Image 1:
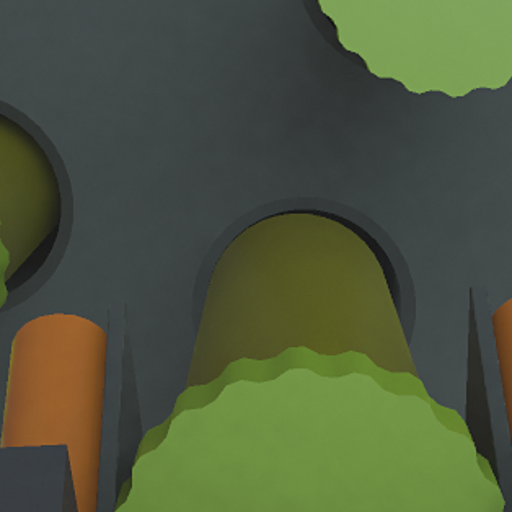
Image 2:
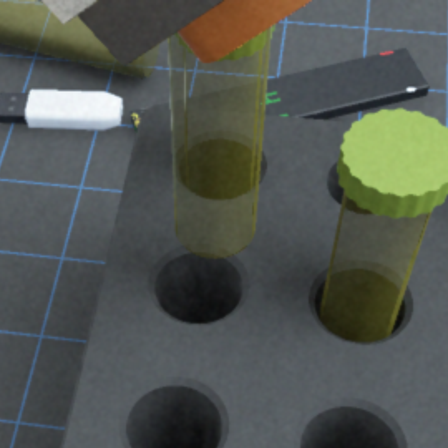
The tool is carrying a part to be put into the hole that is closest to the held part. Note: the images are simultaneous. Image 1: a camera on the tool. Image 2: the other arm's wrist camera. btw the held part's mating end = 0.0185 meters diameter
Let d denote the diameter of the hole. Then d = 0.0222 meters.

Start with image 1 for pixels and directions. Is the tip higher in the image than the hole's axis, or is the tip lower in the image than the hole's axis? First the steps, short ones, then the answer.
Tip at (297, 302), hole at (304, 309)
Gap along the axis ≈ 18.9 mm
Pushed straight in, it lands at (296, 274)
Its miss has a component of 34.7 px up in the image
Scale that way ≈ 8.82 px/mm
Offset = 34.7 / 8.82 = 3.9 mm
So: higher
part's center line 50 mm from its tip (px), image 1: (303, 410)
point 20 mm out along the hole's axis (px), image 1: (306, 342)
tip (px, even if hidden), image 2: (215, 229)
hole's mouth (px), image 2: (198, 283)
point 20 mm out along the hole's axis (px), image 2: (198, 231)
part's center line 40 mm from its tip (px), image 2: (218, 93)
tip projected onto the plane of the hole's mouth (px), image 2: (214, 278)
